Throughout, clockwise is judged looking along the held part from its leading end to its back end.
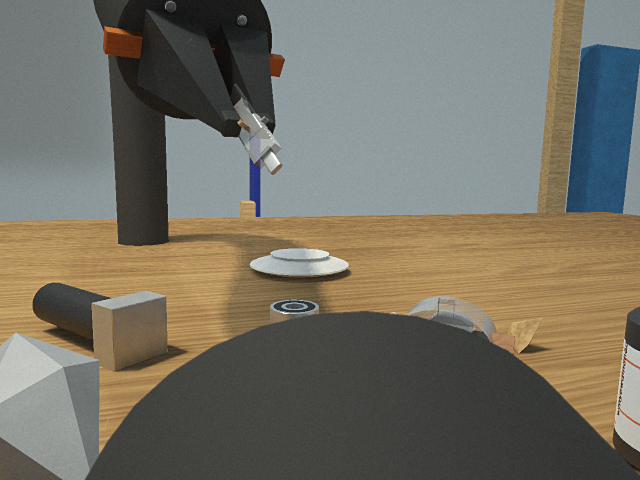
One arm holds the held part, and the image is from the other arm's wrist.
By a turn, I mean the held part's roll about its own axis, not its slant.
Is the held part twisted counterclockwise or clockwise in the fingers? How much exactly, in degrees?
30.6 deg clockwise
